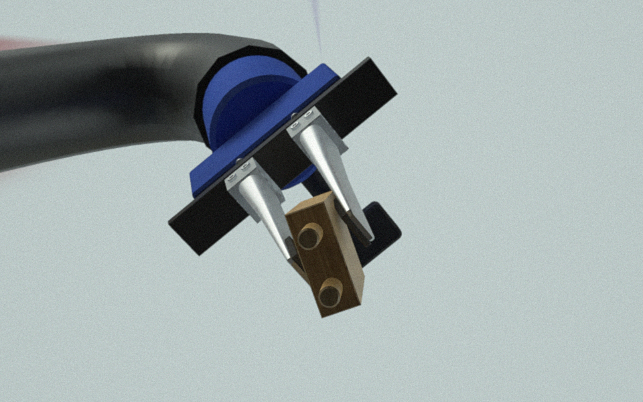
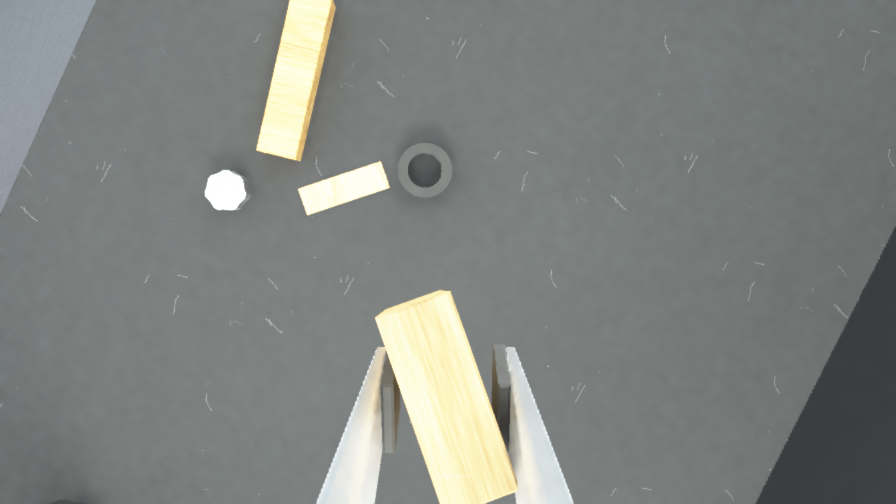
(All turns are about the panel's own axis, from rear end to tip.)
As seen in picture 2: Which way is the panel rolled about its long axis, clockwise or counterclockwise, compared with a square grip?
Counterclockwise

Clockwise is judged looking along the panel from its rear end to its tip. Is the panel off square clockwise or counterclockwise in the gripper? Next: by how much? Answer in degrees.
19° counterclockwise

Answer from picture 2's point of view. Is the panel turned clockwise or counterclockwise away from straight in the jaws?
Counterclockwise

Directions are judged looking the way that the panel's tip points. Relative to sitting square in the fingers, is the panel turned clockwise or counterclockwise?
Counterclockwise
